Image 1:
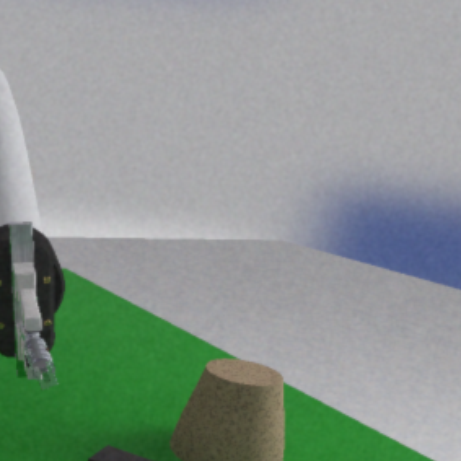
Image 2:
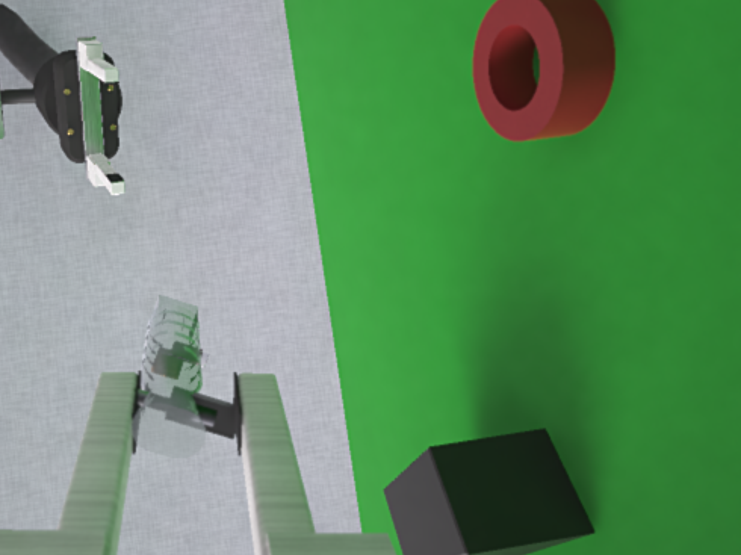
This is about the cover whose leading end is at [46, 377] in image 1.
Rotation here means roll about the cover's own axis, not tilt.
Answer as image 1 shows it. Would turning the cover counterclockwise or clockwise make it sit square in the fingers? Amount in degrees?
Clockwise, 18 deg
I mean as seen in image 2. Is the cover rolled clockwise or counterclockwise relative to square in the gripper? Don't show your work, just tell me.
Clockwise
